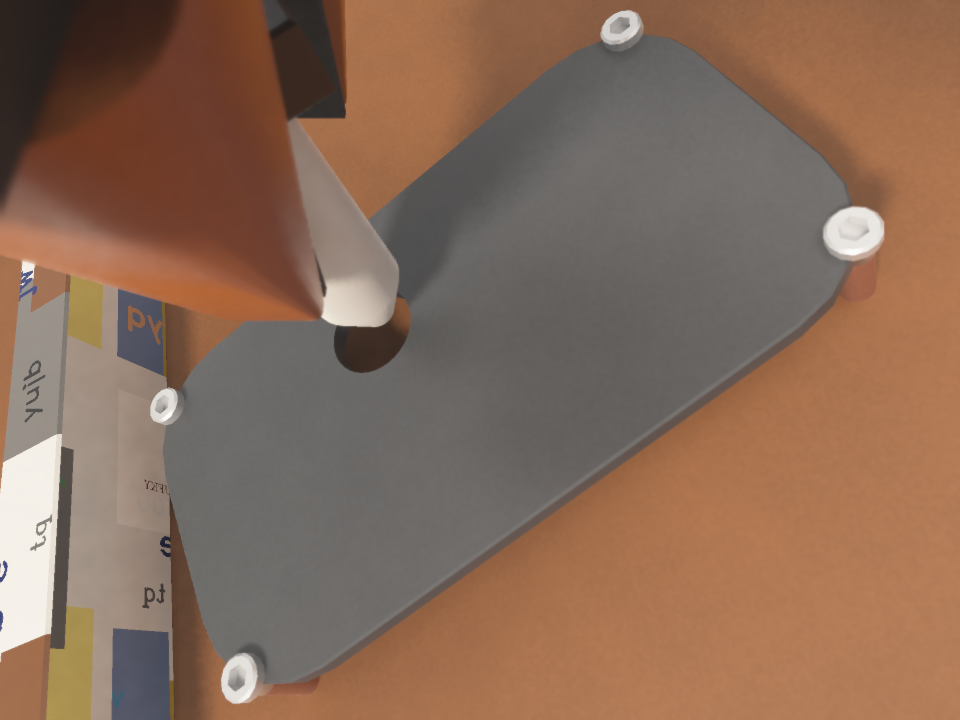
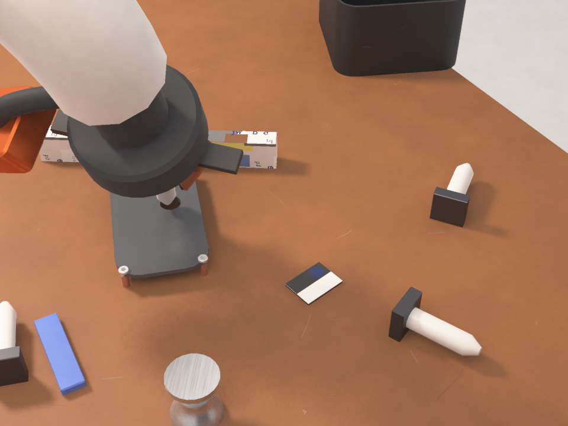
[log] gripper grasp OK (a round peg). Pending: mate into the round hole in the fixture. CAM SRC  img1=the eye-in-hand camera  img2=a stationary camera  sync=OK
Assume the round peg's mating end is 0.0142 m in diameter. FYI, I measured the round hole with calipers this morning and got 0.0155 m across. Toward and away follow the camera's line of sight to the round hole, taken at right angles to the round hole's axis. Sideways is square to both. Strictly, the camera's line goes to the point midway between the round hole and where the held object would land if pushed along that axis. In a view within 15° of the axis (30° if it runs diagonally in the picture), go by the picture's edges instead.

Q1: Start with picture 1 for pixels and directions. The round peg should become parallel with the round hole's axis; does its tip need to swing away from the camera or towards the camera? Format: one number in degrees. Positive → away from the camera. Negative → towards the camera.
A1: -5.3

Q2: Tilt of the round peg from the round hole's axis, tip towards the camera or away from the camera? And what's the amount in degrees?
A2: away, 5.3°

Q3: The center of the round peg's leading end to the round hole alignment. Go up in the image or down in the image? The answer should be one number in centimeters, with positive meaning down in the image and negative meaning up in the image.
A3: 0.3

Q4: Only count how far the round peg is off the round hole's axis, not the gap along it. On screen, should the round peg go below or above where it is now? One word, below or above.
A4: below

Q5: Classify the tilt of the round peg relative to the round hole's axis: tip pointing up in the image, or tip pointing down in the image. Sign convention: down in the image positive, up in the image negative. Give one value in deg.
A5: 8.7

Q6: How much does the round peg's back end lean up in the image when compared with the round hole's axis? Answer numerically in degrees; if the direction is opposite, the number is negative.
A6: 8.7

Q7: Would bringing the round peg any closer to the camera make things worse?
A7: Yes
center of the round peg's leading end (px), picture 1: [378, 311]
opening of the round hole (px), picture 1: [371, 329]
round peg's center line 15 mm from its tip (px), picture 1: [336, 261]
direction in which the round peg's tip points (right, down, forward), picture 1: [0.28, 0.43, 0.86]
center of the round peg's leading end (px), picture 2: [167, 202]
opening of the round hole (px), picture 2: [170, 202]
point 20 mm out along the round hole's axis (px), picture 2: [167, 182]
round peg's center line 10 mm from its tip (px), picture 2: [166, 193]
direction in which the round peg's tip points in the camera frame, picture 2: [0.00, 0.60, 0.80]
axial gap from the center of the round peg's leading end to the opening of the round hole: 0.5 cm
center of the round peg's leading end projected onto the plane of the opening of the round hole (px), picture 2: [168, 206]
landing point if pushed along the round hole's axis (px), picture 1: [394, 323]
